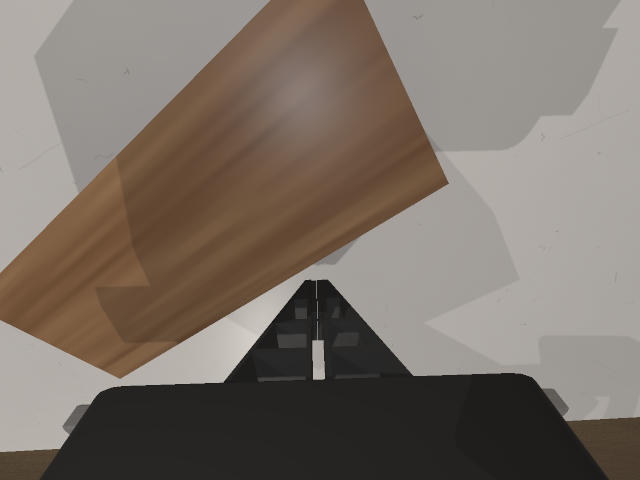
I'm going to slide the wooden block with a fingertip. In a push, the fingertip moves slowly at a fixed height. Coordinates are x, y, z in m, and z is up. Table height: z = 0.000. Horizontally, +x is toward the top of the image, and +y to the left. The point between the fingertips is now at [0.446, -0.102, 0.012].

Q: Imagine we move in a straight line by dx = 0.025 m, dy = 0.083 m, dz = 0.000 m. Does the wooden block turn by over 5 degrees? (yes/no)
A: yes

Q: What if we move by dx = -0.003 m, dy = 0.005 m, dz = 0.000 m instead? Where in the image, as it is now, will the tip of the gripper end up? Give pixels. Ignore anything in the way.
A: [307, 298]

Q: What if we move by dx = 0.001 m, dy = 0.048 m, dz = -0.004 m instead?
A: [214, 287]

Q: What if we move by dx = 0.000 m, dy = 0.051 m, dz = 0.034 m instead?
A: [169, 365]

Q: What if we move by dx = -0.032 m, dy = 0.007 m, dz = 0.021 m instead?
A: [302, 378]
